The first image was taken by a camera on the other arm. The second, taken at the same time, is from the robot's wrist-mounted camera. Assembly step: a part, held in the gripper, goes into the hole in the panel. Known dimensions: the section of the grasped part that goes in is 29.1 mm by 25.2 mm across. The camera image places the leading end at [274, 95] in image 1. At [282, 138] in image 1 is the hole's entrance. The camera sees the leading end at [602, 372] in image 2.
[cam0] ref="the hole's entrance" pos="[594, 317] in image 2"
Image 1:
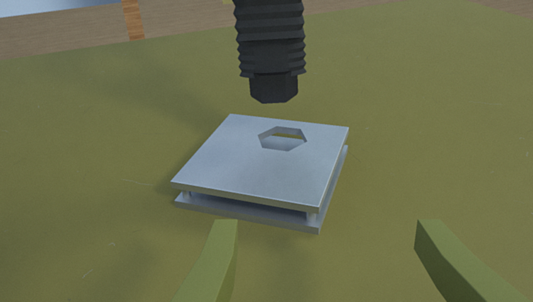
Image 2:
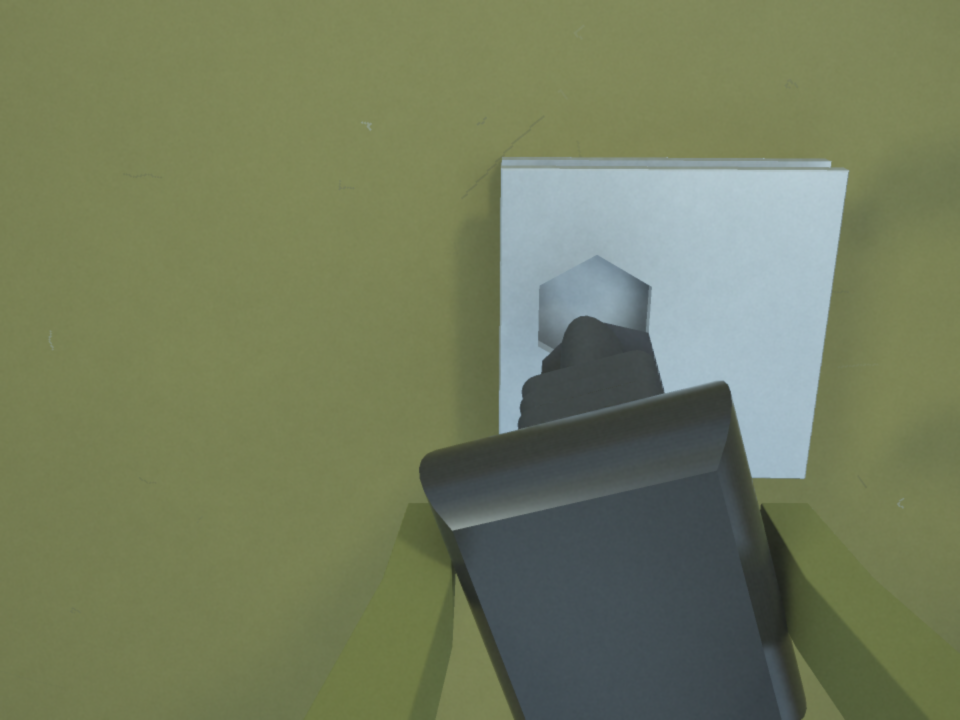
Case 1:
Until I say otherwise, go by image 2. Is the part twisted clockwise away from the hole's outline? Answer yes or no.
No
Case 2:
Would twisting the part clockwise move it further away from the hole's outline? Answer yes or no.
No
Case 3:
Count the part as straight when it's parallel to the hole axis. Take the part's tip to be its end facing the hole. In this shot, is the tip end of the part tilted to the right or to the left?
It's tilted to the right.
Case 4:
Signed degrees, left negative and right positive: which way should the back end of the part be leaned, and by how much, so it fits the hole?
+4°
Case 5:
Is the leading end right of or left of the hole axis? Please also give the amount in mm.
1.1 mm left
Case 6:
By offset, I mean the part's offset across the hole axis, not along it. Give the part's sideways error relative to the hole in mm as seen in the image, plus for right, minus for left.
-1.1 mm
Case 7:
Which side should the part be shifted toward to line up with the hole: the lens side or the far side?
the lens side
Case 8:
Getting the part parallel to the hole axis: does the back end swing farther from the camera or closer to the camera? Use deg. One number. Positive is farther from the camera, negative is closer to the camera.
-1
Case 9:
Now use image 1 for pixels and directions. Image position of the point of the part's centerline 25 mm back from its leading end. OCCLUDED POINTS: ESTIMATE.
[271, 55]
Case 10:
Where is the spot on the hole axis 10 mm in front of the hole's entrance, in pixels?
[281, 124]
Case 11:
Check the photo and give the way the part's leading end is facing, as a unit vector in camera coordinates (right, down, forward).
[0.07, 0.88, 0.47]
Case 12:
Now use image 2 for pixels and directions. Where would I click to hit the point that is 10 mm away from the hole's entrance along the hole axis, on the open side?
[597, 329]
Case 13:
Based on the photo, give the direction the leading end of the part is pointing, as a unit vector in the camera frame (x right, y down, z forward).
[0.09, -0.39, 0.92]
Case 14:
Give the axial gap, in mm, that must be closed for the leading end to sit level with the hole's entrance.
29.1 mm
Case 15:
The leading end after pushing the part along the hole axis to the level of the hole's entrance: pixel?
[593, 331]
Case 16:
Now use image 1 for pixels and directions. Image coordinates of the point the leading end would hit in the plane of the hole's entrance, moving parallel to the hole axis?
[276, 137]
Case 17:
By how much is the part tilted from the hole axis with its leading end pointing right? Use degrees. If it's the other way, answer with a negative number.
1
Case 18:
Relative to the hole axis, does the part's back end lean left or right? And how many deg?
1° left
